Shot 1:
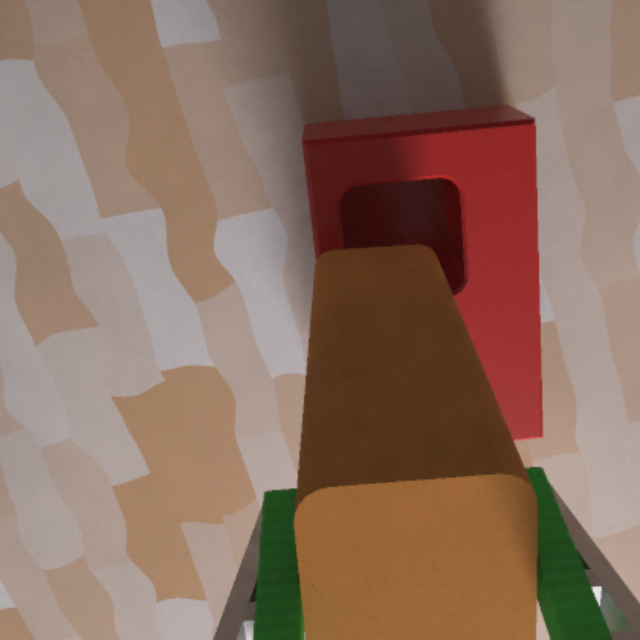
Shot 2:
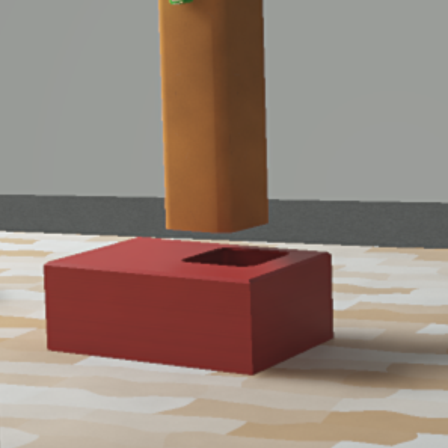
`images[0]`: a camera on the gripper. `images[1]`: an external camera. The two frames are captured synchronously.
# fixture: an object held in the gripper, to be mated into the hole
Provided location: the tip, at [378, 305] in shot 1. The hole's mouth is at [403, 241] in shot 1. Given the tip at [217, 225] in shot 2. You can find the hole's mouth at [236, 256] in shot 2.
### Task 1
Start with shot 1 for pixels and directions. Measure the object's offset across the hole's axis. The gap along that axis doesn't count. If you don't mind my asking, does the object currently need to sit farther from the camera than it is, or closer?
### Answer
closer

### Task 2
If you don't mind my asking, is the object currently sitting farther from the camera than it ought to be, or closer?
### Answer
farther

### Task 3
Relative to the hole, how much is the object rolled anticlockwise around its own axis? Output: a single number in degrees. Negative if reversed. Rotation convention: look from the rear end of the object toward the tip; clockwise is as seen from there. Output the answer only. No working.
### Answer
-2
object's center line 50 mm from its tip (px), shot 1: [390, 382]
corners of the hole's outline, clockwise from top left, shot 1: [337, 188], [459, 176], [466, 292], [349, 304]
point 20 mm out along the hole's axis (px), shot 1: [410, 261]
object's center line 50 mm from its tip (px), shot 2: [214, 107]
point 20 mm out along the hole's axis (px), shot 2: [234, 209]
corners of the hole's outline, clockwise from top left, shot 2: [178, 261], [224, 246], [293, 252], [249, 267]
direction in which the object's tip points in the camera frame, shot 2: [0.01, 0.99, 0.13]
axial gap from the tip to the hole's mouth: 10.8 mm
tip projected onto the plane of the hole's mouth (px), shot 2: [218, 250]
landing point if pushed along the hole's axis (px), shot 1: [376, 293]

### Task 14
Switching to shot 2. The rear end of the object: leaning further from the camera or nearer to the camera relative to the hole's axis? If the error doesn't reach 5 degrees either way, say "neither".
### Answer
neither
